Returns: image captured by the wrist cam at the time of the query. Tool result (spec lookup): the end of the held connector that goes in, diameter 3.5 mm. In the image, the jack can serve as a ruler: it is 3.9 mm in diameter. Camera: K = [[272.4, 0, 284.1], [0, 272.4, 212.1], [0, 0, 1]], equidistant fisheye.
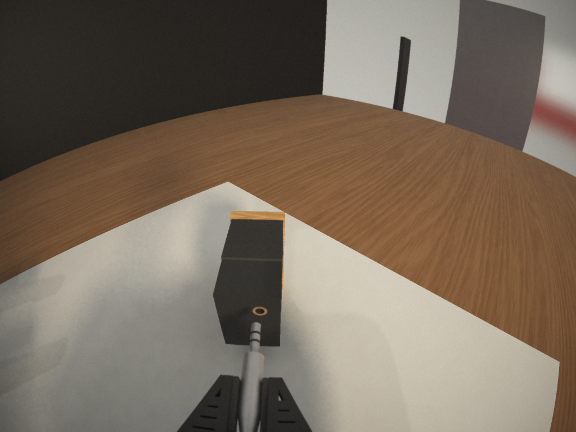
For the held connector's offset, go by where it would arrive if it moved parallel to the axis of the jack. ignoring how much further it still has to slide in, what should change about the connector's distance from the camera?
make it farther
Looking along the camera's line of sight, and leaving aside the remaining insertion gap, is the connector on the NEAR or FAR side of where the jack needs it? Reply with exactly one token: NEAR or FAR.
NEAR
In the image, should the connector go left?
No
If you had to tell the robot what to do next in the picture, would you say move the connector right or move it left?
I'd say move it right.
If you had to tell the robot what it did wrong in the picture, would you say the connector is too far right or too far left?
I'd say it's too far left.
